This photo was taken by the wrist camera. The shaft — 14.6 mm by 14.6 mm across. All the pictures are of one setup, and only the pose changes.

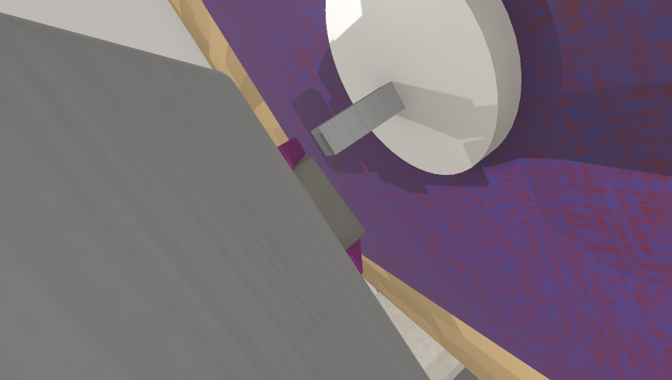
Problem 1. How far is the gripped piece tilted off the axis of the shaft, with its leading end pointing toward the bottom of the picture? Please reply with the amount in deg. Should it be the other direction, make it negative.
-4

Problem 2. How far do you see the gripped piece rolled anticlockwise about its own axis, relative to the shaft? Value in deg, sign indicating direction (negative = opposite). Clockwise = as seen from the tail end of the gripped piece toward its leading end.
2

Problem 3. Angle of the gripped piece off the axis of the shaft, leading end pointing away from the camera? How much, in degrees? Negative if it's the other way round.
2

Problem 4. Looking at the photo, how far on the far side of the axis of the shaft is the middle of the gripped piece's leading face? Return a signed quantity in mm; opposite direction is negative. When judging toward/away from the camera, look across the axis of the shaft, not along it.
3

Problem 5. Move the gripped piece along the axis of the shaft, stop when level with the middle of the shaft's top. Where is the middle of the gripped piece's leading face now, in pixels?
x=345, y=180

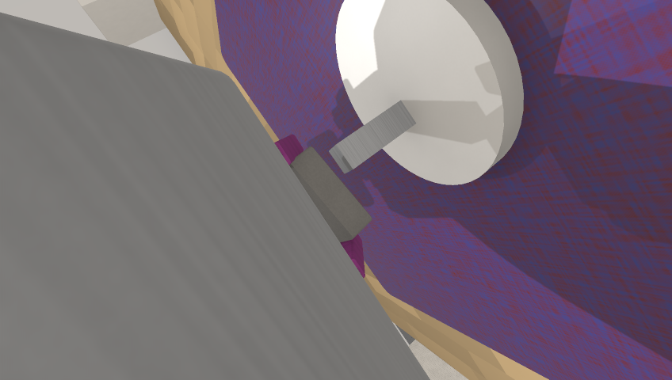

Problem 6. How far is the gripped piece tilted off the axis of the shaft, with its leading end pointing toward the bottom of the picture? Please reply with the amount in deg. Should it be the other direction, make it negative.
-4

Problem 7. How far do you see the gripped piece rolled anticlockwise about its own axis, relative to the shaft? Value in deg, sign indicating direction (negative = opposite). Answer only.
3

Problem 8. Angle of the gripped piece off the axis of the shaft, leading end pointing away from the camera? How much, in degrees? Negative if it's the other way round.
9

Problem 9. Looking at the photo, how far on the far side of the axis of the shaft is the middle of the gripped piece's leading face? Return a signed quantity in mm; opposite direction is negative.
-3

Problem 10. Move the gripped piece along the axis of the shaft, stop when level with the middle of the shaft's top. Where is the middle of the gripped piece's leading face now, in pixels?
x=352, y=174

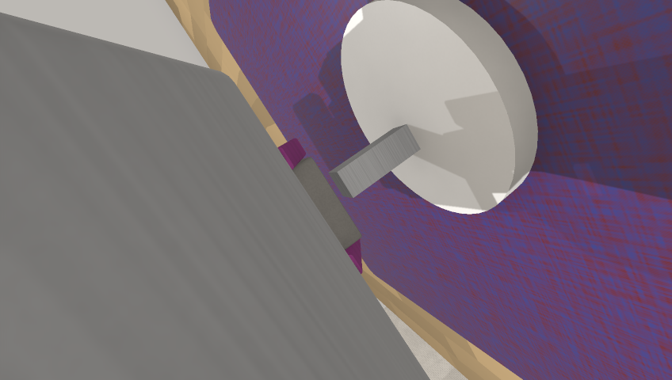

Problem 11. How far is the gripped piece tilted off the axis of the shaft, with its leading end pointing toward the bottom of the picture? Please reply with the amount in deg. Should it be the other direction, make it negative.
0

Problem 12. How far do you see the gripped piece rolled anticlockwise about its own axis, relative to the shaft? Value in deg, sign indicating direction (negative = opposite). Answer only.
0

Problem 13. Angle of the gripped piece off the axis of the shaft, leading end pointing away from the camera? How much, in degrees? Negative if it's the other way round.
0

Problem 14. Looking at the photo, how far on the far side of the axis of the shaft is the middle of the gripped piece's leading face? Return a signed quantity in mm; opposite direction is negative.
0

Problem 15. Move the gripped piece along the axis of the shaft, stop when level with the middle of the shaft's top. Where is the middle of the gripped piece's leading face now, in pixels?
x=340, y=184

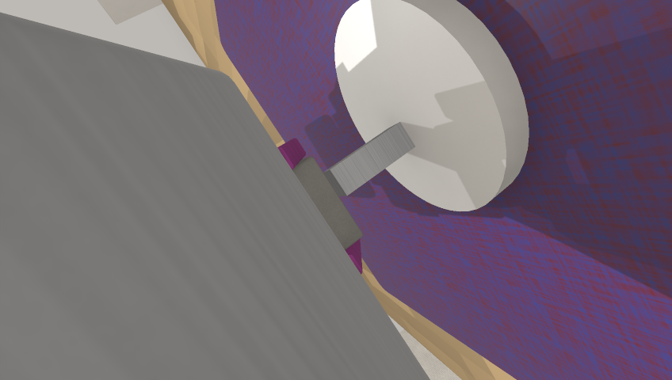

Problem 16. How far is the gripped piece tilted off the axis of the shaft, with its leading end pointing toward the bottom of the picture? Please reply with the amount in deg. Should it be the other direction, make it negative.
-1

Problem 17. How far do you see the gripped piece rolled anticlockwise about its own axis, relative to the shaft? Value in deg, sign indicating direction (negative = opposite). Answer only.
-5

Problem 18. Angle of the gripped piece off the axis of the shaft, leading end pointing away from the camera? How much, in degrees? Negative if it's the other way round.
1

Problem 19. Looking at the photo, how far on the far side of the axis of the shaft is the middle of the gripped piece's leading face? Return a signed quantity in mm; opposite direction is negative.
0

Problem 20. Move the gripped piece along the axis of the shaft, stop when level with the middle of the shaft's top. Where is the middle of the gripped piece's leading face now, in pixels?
x=336, y=187

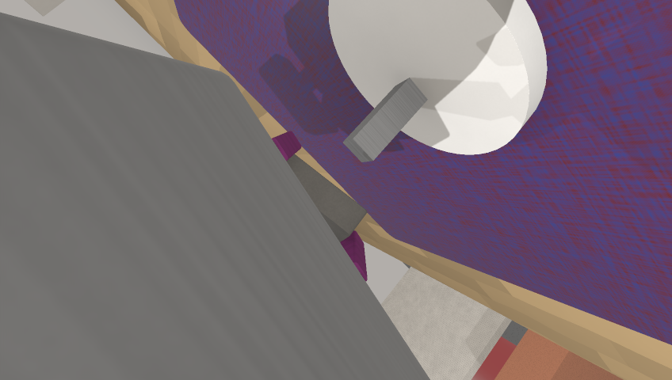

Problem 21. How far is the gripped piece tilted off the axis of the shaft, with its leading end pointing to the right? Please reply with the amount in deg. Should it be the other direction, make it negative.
-3

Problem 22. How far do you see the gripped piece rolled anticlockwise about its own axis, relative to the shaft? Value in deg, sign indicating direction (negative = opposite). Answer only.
18

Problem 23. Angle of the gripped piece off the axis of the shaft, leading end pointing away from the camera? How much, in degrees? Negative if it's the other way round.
5

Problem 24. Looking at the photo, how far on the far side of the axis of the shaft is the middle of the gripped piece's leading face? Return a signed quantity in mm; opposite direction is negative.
0

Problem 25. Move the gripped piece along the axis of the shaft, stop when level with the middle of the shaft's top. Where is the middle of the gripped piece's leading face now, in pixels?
x=359, y=153

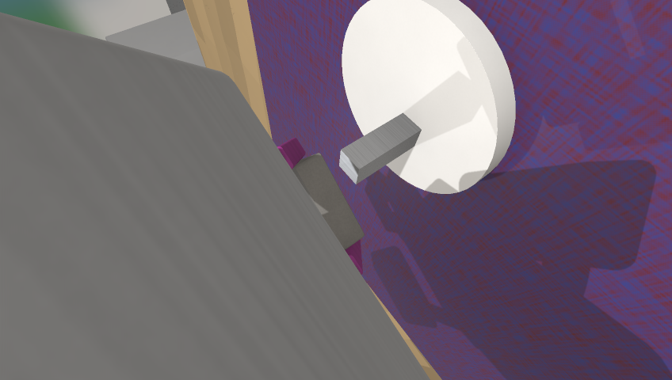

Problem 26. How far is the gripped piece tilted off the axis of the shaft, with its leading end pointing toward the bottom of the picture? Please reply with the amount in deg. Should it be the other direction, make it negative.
1

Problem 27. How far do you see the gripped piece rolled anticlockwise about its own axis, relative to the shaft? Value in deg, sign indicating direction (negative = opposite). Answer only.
-34

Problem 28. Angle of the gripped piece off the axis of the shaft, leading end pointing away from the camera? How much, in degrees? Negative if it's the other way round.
0

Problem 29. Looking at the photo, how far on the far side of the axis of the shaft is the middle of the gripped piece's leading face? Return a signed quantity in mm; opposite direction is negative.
-4

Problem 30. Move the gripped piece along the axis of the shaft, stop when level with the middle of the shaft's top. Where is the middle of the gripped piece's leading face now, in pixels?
x=357, y=175

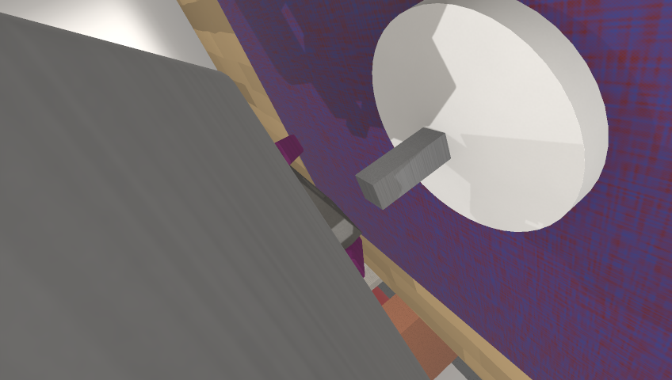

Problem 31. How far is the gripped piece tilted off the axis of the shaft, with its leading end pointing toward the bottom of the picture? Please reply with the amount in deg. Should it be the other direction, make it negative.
-13

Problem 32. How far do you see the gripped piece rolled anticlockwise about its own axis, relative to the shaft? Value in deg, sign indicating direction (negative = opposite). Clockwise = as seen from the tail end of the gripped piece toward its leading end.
6

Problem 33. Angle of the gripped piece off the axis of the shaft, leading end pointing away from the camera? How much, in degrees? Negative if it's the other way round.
-15

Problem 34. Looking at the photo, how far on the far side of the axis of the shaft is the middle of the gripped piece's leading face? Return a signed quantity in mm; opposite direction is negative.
10

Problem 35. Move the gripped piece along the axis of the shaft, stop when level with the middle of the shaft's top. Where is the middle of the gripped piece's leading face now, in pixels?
x=346, y=172
